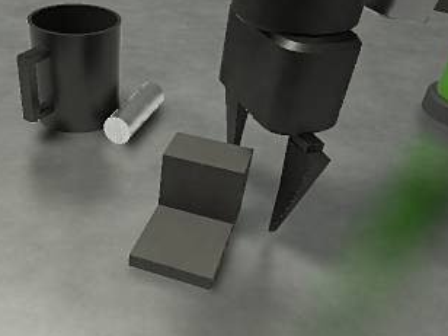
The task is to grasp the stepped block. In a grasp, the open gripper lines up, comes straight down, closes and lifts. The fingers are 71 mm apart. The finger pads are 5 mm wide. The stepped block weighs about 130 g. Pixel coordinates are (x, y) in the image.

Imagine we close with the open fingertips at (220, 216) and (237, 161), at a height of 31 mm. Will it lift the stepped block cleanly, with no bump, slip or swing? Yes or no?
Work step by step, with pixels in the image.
Way in: clear.
The fingers overlap it by 24 mm from their tips.
Width at the pads: 33 mm
Once gripped, the pads press on it head-on.
Weight: about 130 g
Center of mass: (198, 197), 23 mm horizontally from the middle of where it's gripped
The pads can hold that.
Answer: Yes
